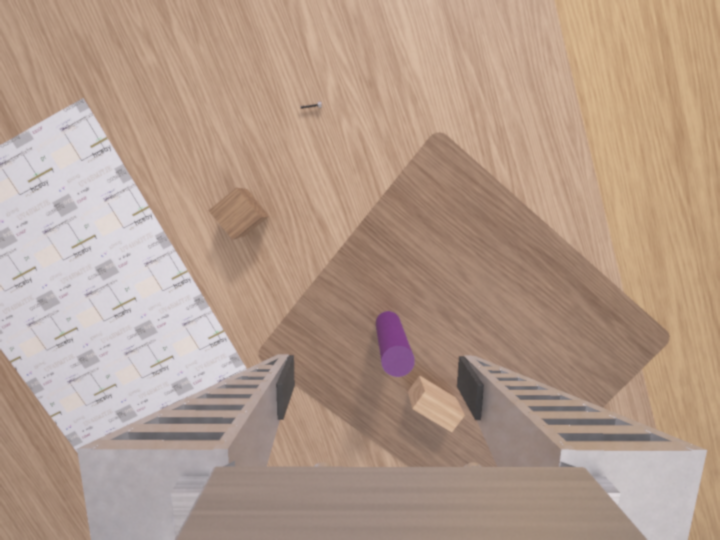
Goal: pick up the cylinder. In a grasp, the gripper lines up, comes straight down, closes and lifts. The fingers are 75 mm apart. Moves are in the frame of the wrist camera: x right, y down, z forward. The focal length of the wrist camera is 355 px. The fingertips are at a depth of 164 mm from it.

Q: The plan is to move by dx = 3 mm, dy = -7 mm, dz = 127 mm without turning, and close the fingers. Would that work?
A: No.
